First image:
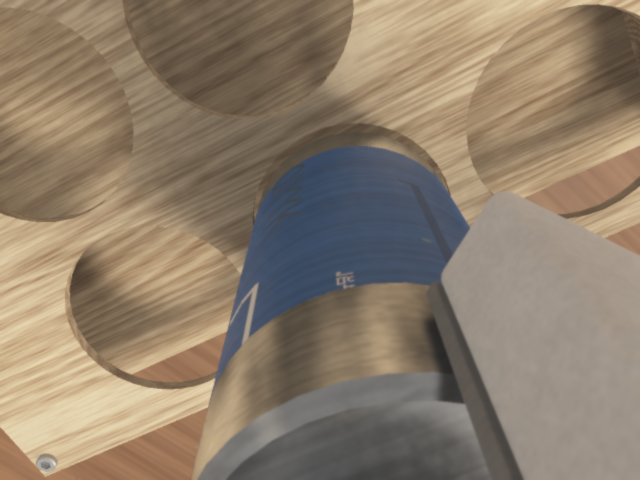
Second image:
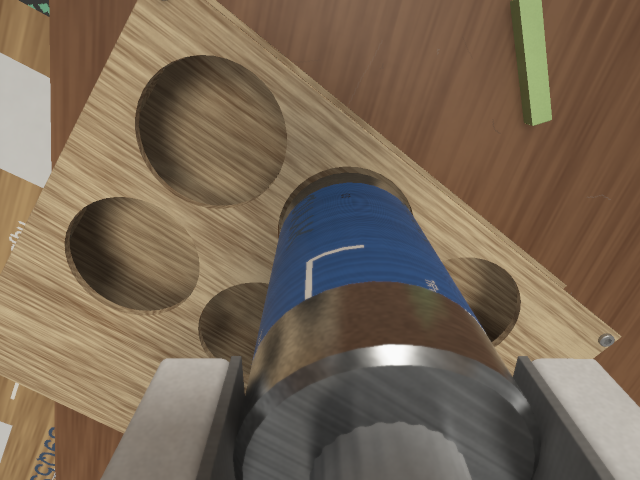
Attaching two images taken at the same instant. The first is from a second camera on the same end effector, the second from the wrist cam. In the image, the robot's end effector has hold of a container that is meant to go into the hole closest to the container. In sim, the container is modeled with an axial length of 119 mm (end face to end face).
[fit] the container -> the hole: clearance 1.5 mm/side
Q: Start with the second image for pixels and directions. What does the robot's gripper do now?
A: It's lined up and straight, so push it straight in.

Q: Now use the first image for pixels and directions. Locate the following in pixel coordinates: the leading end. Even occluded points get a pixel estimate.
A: (353, 224)

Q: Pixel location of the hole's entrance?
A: (352, 222)

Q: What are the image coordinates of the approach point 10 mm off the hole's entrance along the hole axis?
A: (354, 236)

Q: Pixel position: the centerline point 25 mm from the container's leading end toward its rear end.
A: (358, 263)

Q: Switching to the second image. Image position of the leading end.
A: (346, 235)

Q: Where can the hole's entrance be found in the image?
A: (346, 233)

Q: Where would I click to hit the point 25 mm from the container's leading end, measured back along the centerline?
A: (351, 262)

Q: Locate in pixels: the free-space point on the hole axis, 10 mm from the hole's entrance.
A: (347, 243)

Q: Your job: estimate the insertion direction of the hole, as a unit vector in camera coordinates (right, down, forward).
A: [0.00, -0.41, 0.91]

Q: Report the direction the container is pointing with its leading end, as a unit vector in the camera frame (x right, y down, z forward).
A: [-0.01, -0.40, 0.91]

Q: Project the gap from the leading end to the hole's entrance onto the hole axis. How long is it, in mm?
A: 1.7 mm

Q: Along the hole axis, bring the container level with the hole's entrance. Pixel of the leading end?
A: (346, 233)

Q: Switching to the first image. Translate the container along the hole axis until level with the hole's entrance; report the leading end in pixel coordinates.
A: (352, 222)

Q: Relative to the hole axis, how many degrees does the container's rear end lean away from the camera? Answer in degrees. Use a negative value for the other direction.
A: +1

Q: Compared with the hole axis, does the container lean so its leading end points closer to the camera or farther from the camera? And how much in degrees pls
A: 1° closer
